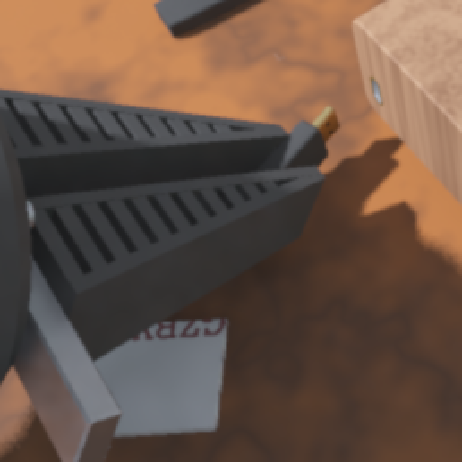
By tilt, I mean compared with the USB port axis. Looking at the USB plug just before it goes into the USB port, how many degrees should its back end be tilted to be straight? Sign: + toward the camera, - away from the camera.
-8°
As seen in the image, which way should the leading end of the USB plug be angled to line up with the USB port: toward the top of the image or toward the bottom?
bottom
